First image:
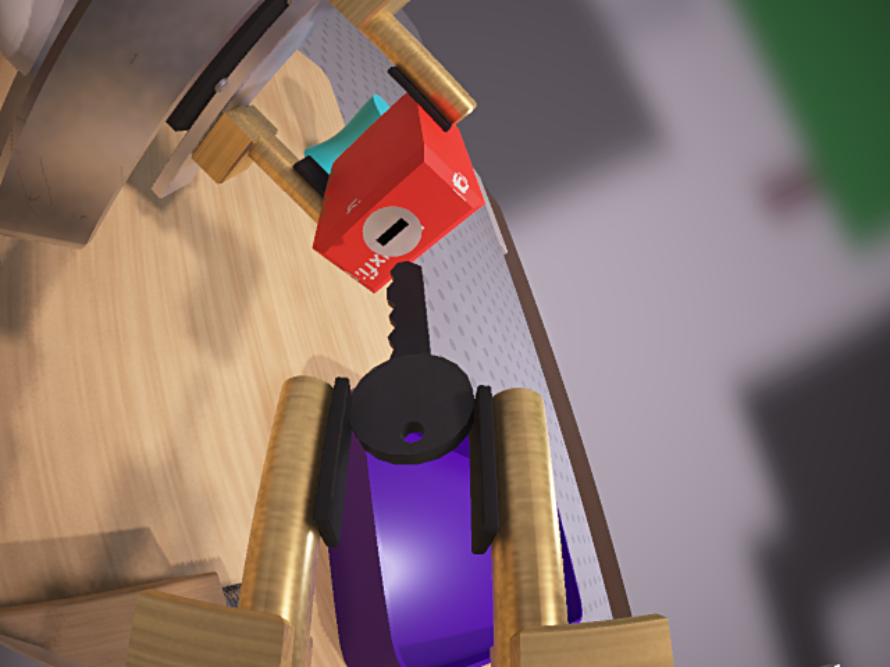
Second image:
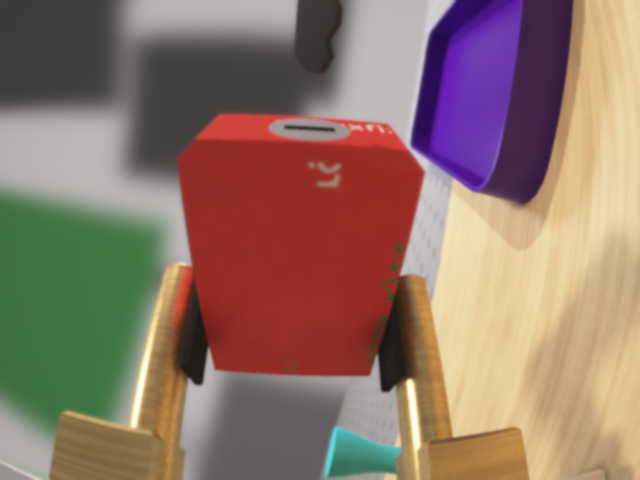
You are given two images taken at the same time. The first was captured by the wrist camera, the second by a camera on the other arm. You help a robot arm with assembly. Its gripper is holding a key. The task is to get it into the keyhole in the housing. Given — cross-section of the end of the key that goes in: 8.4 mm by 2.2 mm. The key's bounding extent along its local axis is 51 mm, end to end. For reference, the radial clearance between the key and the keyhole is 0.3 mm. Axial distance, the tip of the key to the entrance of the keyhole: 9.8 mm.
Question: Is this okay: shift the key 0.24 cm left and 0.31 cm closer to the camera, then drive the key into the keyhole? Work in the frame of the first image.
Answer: Not yet. Twist the key 34.7° counterclockwise, as seen from its tail end. Then make that move, and guide it straight in.

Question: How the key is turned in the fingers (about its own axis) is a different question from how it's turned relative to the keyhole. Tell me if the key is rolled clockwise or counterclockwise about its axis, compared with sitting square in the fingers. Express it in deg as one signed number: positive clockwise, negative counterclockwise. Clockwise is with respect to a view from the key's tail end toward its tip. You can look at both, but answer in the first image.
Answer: -11.9
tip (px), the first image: (403, 265)
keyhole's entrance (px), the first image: (392, 232)
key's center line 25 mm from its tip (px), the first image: (407, 341)
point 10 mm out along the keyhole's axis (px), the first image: (392, 255)
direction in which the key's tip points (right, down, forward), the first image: [-0.10, -0.69, 0.72]
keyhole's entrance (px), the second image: (309, 128)
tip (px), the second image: (315, 72)
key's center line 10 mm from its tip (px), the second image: (319, 17)
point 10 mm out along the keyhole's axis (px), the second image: (313, 72)
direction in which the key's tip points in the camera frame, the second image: [-0.07, 0.83, 0.55]
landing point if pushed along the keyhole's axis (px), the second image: (311, 123)
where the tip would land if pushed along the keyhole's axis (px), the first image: (402, 242)

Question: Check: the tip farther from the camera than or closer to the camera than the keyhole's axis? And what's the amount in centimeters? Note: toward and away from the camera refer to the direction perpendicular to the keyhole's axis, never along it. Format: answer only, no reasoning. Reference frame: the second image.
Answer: 0.39 cm farther
